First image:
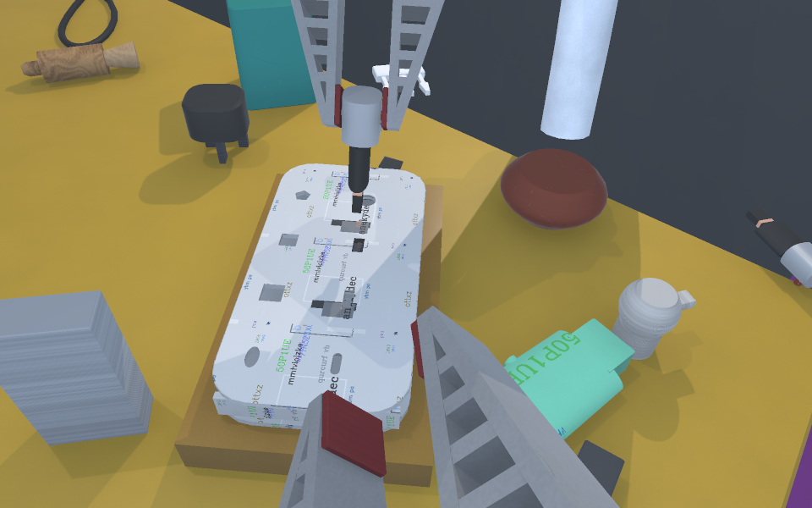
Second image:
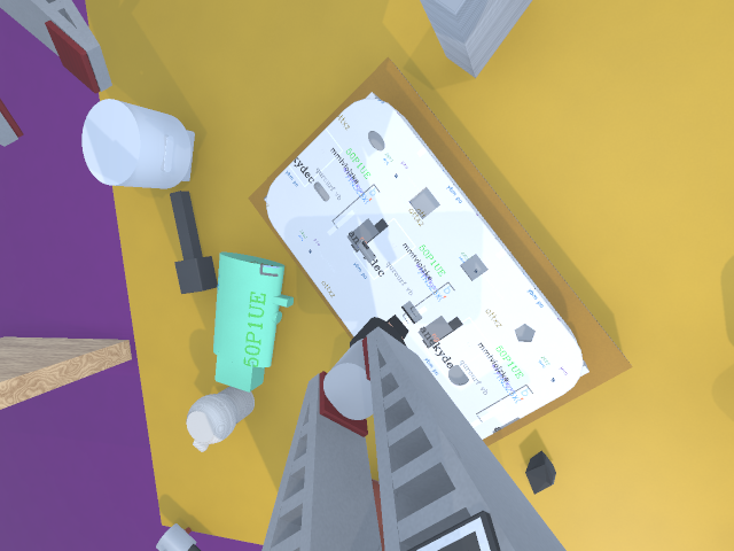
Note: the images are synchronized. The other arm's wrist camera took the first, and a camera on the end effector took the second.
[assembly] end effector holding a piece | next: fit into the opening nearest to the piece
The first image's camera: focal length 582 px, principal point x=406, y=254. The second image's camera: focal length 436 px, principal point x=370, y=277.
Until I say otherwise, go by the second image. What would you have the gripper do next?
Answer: Swing the piece's back end 6° up in the image, pivoting on its leading end. Then slide it straight in.
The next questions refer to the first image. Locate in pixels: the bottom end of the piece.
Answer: x=357, y=207
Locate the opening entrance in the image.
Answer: x=358, y=245
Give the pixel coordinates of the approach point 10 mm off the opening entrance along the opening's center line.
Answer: x=357, y=229
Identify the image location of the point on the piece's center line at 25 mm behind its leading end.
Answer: x=359, y=159
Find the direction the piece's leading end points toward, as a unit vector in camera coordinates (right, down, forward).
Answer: [-0.09, 0.77, 0.63]
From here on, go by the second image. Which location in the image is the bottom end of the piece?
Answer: x=398, y=325
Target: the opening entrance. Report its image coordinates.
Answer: x=411, y=312
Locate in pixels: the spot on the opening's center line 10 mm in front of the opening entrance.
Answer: x=406, y=317
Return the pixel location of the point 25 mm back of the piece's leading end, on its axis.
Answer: x=380, y=350
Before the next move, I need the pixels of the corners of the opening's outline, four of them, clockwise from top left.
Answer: x=400, y=307, x=409, y=300, x=422, y=317, x=413, y=324
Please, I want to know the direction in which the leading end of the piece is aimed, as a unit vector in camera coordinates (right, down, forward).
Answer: [0.30, -0.24, 0.92]
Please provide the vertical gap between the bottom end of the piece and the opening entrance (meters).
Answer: 0.0233
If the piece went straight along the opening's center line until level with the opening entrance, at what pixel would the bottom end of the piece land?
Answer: x=411, y=312
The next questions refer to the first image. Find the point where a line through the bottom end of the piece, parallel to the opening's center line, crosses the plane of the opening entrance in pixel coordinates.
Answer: x=358, y=245
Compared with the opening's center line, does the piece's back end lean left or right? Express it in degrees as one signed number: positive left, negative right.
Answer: -3
